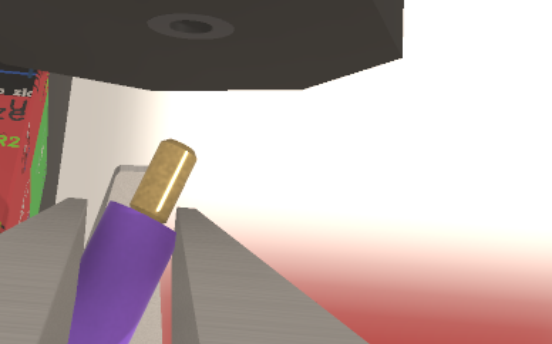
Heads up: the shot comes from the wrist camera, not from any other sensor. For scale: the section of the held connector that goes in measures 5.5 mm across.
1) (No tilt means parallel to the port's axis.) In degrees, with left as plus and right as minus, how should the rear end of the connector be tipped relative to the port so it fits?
-21.6°

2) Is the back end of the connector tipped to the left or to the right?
left

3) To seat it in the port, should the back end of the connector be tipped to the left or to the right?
right
